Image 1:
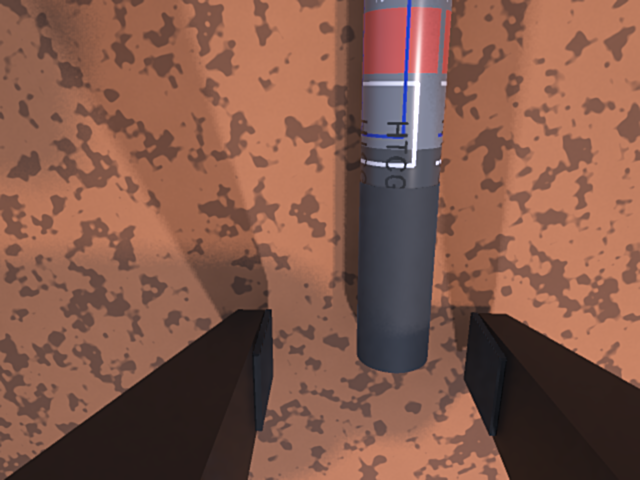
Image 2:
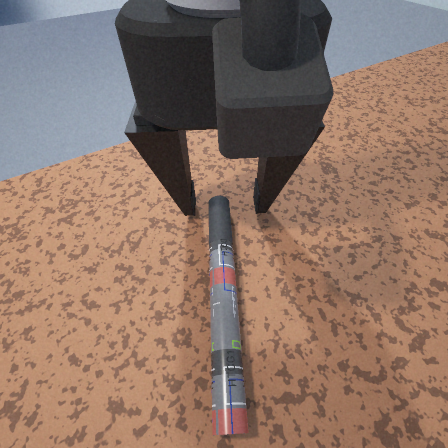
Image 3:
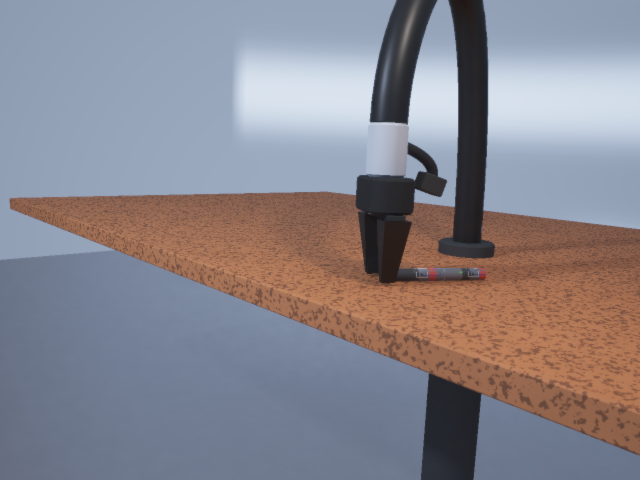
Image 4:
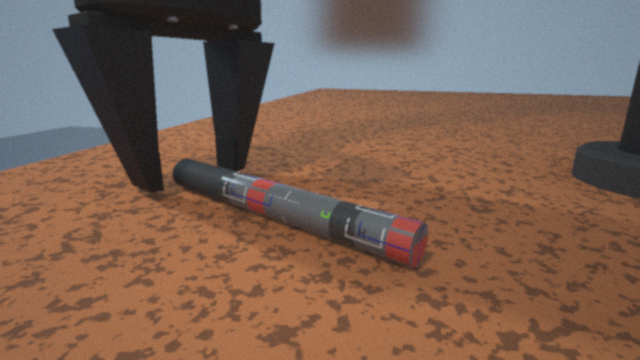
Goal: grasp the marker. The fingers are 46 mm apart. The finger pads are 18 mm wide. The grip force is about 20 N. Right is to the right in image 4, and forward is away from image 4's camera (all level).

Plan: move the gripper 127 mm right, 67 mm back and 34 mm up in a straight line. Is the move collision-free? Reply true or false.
true
